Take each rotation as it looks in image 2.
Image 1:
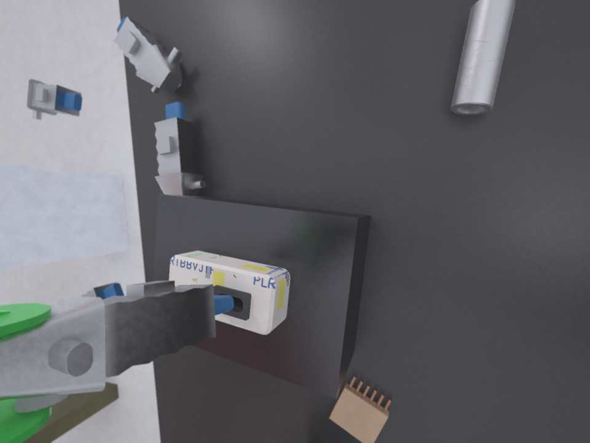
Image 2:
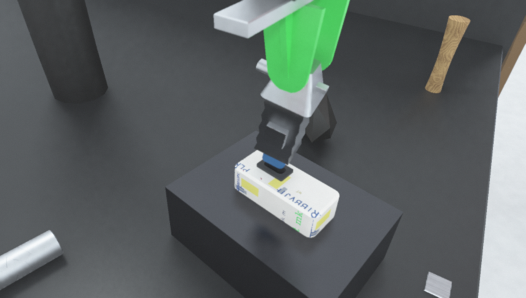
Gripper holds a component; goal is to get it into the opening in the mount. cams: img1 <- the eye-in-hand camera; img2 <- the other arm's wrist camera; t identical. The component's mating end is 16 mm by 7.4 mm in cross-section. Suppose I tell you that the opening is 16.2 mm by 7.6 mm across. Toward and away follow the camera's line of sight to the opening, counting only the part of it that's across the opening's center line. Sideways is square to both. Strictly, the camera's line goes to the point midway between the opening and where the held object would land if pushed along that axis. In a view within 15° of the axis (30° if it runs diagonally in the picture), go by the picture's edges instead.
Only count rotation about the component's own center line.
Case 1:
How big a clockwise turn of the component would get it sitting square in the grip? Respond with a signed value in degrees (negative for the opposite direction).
8
